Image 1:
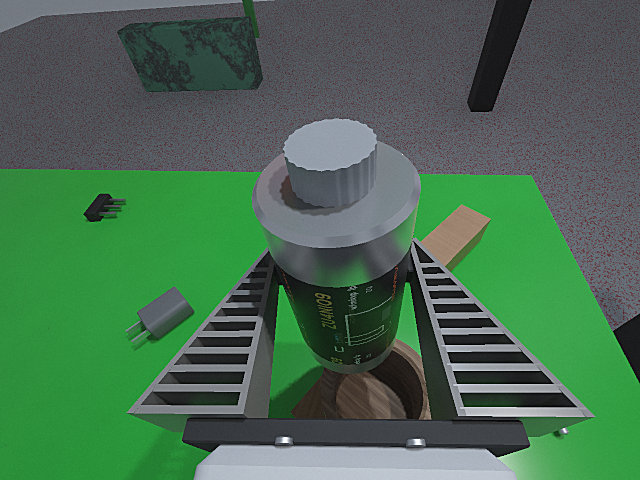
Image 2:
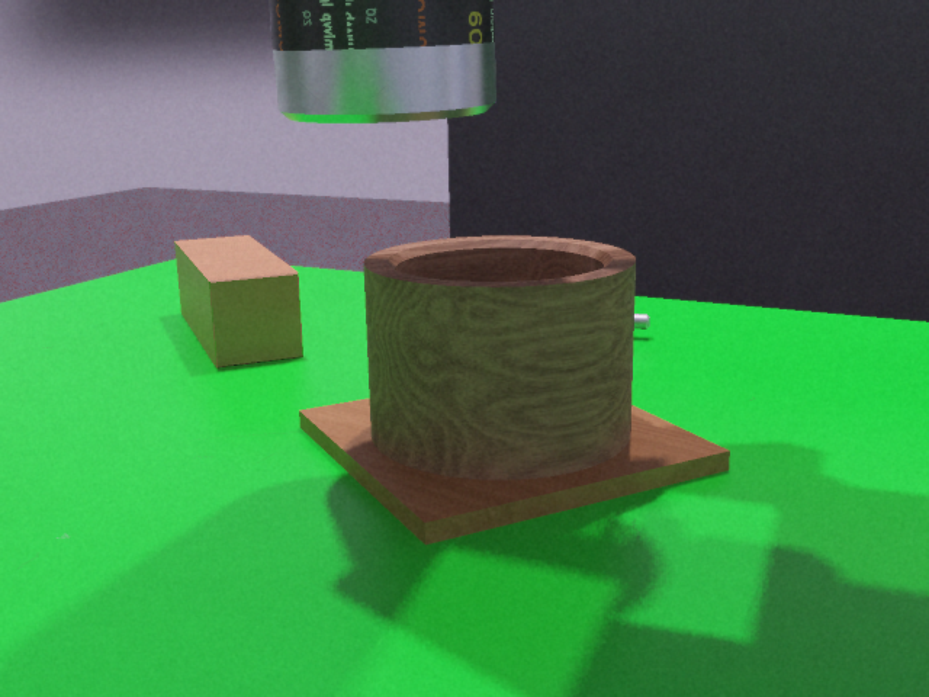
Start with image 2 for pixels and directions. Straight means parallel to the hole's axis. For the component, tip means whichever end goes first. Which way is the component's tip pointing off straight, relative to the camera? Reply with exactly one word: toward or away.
away
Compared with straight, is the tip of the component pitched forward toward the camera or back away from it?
The tip is pitched back away from the camera.
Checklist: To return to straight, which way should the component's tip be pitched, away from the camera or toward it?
The tip should be pitched 2° toward the camera.
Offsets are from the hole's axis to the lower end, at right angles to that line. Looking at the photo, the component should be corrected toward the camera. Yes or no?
No
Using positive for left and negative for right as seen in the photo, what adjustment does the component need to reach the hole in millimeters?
-26 mm
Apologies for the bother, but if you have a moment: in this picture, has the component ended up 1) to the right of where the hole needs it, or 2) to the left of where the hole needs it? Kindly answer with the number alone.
2
